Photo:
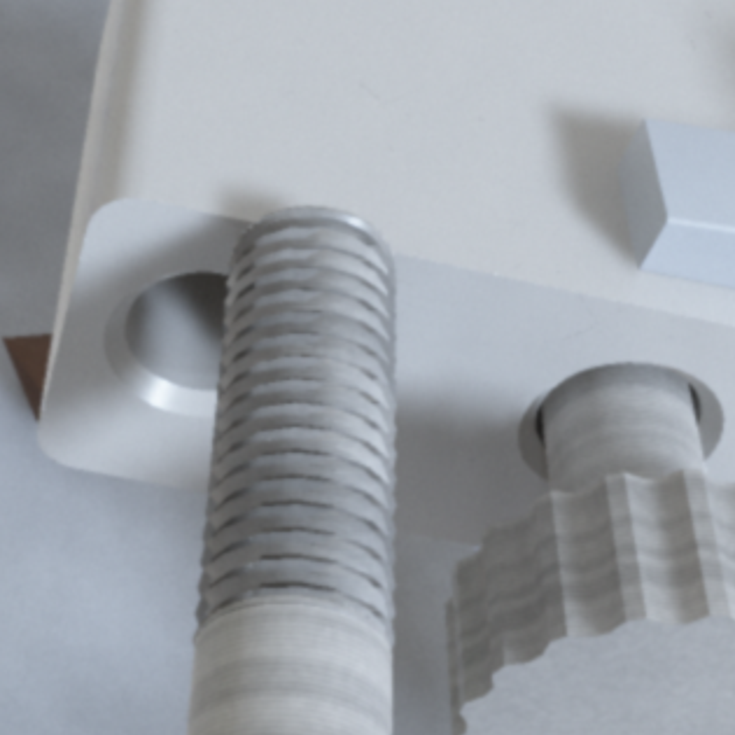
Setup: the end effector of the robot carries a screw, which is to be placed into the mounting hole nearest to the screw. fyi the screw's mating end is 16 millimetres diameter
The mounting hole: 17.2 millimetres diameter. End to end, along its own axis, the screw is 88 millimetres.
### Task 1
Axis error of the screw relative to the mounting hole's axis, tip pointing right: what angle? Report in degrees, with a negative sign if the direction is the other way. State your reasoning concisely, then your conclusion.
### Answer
Tip at (312, 261)
30 mm back along its center line: (299, 520)
If it were straight, that would be at (309, 505)
The difference has a component of 8.6 px left
At about 12.09 px/mm, that's 8.6 / 12.09 = 0.7 mm
Its rear end leans asin(0.7 / 30) = 1° that way, so its tip points right
Final answer: 1
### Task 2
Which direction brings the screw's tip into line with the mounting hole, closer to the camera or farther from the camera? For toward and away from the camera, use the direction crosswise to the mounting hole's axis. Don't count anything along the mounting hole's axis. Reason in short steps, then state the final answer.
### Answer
Tip at (312, 261), mounting hole at (206, 347)
Gap along the axis ≈ 2.2 mm
Pushed straight in, it lands at (312, 245)
Its miss has a component of 105.8 px closer to the camera
Scale that way ≈ 7.37 px/mm
Offset = 105.8 / 7.37 = 14.4 mm
Final answer: farther
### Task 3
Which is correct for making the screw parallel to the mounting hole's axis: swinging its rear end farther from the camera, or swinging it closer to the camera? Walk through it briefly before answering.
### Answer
If it were straight, the screw would be seen about 42° from end-on
It's seen about 46° from end-on
Its rear end leans 46 - 42 = 4° farther from the camera, so its tip points closer to the camera
Final answer: closer
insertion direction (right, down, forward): [0.07, -0.74, 0.67]
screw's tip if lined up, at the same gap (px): (205, 362)
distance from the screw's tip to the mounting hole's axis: 17.5 mm
